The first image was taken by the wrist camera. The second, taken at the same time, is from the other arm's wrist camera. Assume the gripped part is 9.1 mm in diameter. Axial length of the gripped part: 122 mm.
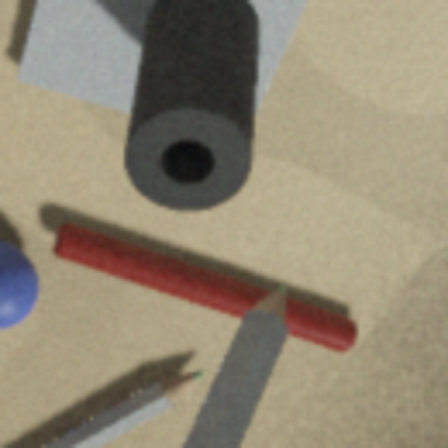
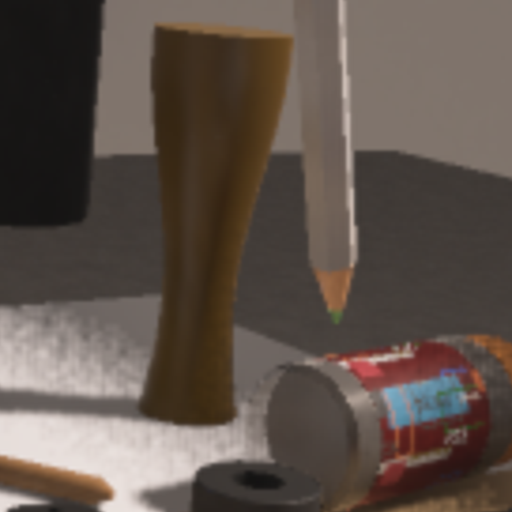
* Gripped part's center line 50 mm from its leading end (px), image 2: (322, 66)
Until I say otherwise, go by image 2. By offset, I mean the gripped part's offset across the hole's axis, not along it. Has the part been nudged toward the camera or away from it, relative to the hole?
Away from it
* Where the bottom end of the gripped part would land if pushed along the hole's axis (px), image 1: (286, 185)
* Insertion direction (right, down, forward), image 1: [0.14, -0.77, 0.62]
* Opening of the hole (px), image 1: (187, 162)
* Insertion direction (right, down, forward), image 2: [-0.09, 0.96, 0.27]
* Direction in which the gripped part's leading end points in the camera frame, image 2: [0.10, 0.90, 0.43]
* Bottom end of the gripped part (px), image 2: (336, 323)
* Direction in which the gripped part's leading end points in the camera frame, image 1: [0.39, -0.68, 0.62]
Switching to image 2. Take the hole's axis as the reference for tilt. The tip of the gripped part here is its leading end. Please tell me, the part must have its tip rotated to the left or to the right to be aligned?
To the left.
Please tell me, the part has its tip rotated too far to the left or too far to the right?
Too far to the right.
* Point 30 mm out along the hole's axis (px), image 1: (175, 270)
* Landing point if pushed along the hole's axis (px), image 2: (319, 462)
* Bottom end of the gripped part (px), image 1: (283, 286)
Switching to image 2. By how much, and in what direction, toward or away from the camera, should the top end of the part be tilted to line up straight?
12° away from the camera
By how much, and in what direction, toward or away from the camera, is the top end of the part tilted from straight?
12° toward the camera
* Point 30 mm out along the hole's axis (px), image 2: (275, 324)
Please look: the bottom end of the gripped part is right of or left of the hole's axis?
Right
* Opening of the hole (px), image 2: (258, 480)
